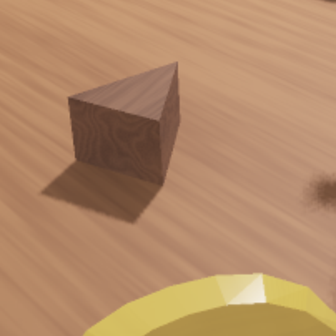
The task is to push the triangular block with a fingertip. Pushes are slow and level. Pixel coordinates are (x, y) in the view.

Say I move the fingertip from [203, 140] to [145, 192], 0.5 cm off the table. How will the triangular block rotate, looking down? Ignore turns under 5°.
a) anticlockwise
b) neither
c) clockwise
c
